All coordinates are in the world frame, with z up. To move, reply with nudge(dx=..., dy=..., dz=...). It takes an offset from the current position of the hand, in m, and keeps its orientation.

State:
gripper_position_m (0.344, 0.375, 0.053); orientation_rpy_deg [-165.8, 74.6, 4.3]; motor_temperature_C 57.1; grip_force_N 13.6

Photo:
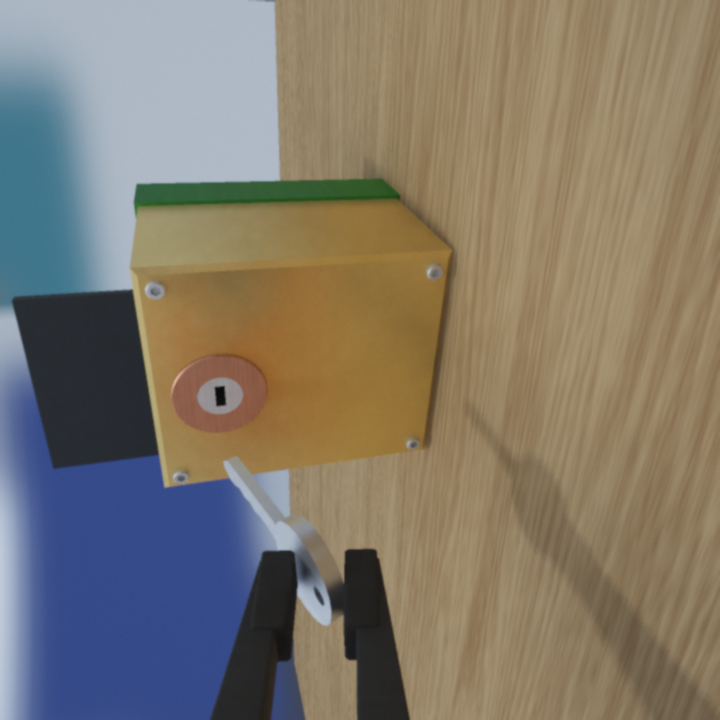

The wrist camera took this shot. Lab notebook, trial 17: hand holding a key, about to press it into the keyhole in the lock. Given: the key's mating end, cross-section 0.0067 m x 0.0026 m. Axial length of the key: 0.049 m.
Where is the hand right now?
(0.344, 0.375, 0.053)

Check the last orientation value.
[-165.8, 74.6, 4.3]

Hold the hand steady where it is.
nudge(dx=0.000, dy=0.000, dz=0.000)
